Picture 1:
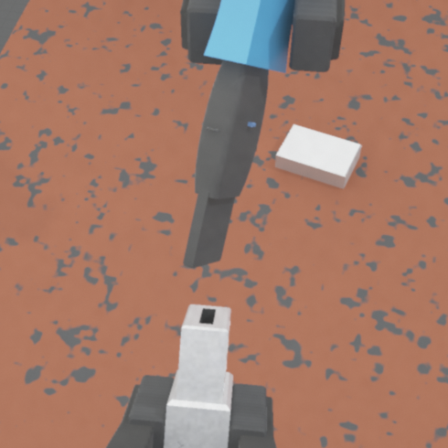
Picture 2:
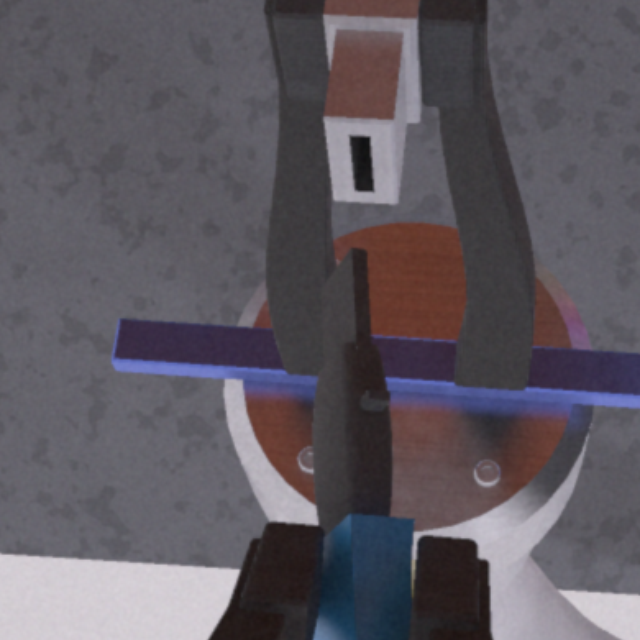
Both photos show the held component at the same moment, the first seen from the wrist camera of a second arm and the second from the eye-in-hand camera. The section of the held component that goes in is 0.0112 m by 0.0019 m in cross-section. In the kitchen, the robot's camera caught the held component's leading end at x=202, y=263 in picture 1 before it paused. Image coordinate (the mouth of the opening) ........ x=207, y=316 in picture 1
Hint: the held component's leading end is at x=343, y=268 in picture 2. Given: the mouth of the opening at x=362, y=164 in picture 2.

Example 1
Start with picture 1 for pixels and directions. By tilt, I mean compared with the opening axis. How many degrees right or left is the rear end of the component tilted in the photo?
8° right.

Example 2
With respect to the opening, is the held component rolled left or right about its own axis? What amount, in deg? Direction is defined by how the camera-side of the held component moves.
Left, 23°

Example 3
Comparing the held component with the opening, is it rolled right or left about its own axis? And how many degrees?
Left, 23°

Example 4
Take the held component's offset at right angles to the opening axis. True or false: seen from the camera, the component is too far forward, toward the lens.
True

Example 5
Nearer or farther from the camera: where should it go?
farther

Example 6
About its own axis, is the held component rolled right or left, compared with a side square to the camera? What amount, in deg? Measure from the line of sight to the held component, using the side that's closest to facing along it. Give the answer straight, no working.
Left, 24°

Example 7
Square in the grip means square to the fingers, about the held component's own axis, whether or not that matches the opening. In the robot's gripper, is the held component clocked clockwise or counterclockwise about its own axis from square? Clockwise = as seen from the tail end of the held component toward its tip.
Clockwise

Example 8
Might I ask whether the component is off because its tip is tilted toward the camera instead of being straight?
No

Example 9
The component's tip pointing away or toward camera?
away
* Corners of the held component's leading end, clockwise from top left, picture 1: x=183, y=265, x=210, y=258, x=219, y=261, x=192, y=268
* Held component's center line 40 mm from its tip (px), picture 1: x=255, y=25
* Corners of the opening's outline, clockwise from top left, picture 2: x=348, y=134, x=370, y=136, x=374, y=192, x=354, y=191
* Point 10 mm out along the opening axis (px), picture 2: x=353, y=235
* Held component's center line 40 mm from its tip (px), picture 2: x=358, y=595
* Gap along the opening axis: 10.8 mm
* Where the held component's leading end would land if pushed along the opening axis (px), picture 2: x=352, y=193
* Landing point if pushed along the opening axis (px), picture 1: x=197, y=323
